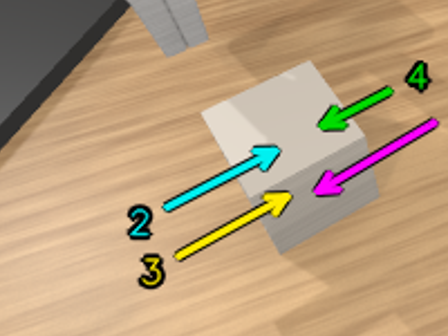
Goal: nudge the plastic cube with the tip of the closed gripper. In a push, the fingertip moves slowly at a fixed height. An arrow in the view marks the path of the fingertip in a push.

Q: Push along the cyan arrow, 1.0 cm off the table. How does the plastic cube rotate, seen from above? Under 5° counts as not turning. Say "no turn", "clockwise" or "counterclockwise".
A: clockwise
